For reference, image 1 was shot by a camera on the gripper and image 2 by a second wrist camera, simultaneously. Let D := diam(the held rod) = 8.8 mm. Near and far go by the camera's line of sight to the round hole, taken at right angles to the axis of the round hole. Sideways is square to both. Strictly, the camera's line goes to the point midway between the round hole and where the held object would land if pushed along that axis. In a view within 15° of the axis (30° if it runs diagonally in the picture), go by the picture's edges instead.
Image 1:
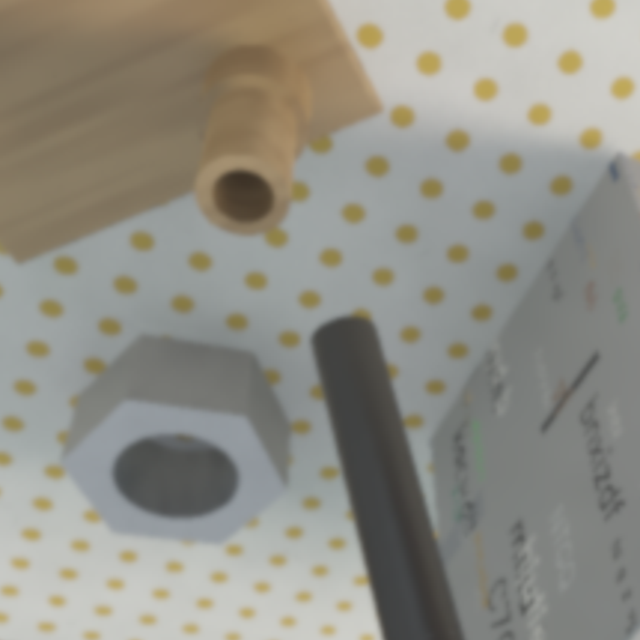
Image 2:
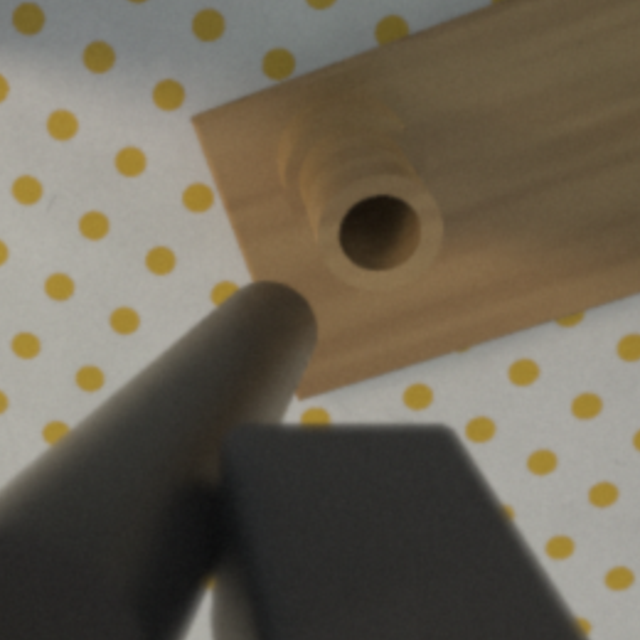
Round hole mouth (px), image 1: (243, 196)
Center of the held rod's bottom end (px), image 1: (344, 337)
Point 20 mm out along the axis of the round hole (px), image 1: (232, 275)
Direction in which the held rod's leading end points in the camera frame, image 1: [-0.30, -0.81, 0.51]
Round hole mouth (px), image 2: (379, 233)
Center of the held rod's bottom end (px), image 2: (266, 330)
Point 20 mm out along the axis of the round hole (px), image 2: (412, 301)
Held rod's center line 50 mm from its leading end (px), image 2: (147, 488)
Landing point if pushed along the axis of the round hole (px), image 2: (247, 214)
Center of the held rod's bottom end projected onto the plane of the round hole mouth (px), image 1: (345, 202)
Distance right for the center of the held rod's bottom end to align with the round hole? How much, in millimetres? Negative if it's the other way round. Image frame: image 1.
-15
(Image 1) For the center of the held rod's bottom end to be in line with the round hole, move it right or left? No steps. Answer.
Left
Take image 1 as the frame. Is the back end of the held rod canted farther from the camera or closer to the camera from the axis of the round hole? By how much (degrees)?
Farther, 12.6°
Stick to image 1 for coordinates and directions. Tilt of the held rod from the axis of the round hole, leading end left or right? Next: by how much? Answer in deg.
Left, 13.4°
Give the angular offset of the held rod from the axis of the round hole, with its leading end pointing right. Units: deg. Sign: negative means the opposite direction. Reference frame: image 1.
-13.4
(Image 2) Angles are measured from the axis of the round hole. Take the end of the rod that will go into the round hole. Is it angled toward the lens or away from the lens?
Away from the lens
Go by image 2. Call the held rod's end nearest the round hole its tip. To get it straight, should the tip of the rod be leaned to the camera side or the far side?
Lean it 17.6° to the camera side.
